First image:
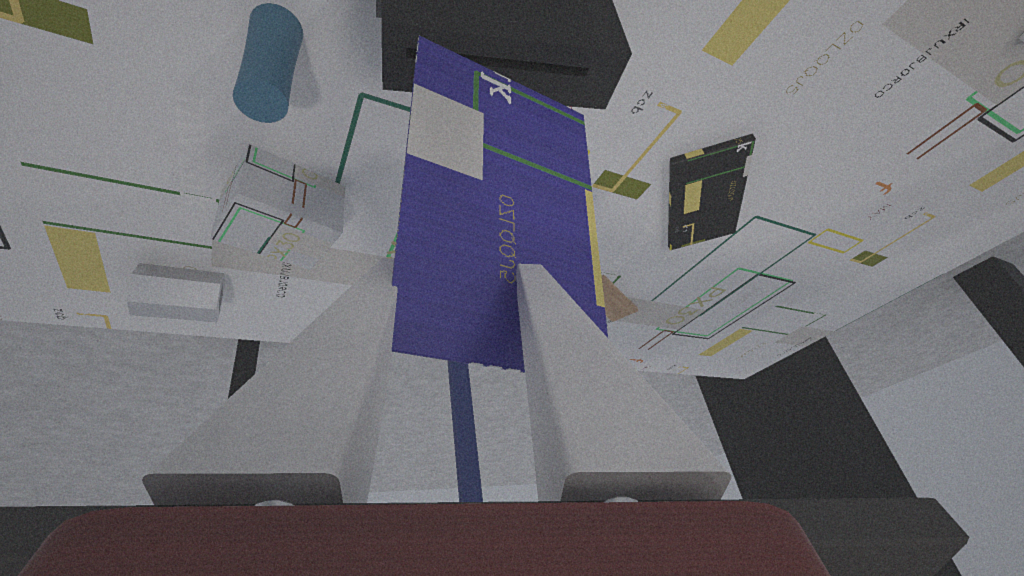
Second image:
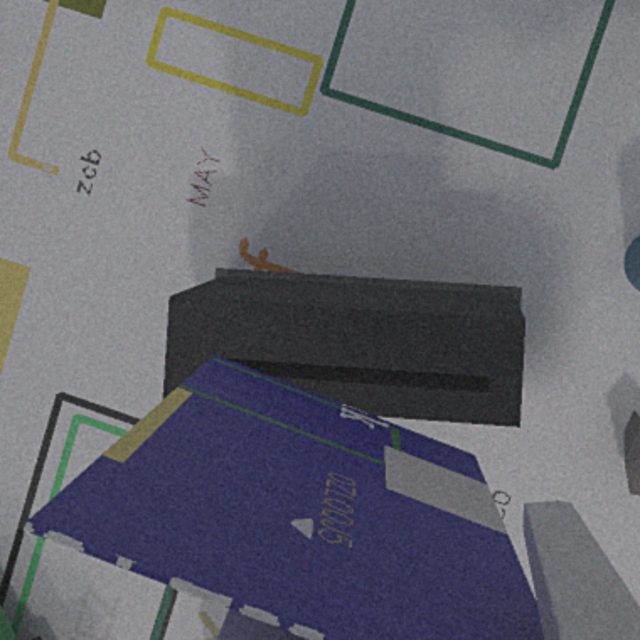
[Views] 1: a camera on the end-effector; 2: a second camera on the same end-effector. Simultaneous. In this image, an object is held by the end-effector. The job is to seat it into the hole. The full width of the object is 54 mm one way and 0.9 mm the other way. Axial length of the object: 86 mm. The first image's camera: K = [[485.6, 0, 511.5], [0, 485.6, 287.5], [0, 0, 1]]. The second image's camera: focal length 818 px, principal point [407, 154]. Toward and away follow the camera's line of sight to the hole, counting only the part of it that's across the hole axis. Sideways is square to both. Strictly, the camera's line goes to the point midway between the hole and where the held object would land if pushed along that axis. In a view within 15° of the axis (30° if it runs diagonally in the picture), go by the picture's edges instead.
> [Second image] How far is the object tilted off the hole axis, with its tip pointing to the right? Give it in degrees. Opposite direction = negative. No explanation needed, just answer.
-4

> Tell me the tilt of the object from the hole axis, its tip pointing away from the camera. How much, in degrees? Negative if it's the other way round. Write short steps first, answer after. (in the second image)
If it were straight, the object would be seen about 17° from end-on
It's seen about 13° from end-on
Its rear end leans 17 - 13 = 4° nearer to the camera, so its tip points further from the camera
Final answer: 4

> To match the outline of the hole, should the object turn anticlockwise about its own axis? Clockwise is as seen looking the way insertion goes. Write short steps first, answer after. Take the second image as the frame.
Across its tip, its midline runs from [220, 358] to [467, 454]
Matched to the hole, that would run from [210, 400] to [475, 412]
So it's rolled about 18° clockwise
Final answer: Yes

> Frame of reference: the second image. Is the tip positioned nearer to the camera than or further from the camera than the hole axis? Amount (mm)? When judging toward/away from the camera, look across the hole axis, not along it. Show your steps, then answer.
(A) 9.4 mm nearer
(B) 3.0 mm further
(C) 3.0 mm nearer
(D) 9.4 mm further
The second image: tip at [344, 406], hole at [353, 375]
The first image: tip at [508, 79], hole at [501, 63]
Let g be the gap along the axis, d the offset away from the second image's camera, and s the offset to the right in the second image
s ≈ 1.5 mm
In the second image it looks 5.9 mm out along the axis: 0.26 g + 0.97 d - 0.02 s = 5.9
In the first image it looks 4.5 mm out along the axis: 0.61 g - 0.55 d - 0.56 s = 4.5
Solving: g = 11.5 mm, d = 3.0 mm
Final answer: B

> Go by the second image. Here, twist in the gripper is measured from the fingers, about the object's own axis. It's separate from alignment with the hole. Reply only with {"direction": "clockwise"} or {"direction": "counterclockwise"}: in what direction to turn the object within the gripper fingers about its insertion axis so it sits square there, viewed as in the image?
{"direction": "counterclockwise"}

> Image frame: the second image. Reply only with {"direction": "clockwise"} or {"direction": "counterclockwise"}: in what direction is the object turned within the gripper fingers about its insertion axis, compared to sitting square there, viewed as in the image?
{"direction": "clockwise"}

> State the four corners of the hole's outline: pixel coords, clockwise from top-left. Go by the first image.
[406, 47], [589, 68], [585, 76], [406, 57]

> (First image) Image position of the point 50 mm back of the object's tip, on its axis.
[510, 225]

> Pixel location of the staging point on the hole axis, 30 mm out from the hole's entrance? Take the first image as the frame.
[513, 135]

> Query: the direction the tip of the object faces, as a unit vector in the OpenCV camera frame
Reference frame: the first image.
[-0.01, -0.89, 0.45]

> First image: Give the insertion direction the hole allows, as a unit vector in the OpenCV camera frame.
[-0.13, -0.88, 0.46]

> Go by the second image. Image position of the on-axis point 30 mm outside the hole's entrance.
[329, 416]

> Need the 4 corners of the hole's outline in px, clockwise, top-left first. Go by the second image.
[220, 357], [489, 376], [488, 392], [219, 373]

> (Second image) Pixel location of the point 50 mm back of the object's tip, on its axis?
[330, 495]

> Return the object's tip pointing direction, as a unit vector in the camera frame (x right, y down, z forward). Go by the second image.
[-0.04, 0.07, 1.00]

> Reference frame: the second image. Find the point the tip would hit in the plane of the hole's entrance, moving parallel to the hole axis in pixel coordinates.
[352, 391]

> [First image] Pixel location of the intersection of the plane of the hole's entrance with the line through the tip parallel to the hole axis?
[503, 53]
